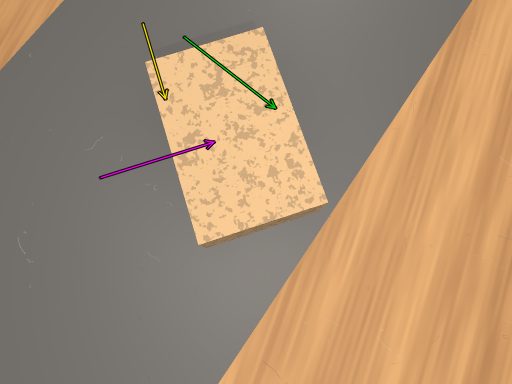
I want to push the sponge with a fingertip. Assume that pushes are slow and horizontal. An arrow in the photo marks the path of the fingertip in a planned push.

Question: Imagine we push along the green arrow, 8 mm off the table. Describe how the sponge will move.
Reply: It slides, and turns clockwise by about 30° (seen from above).
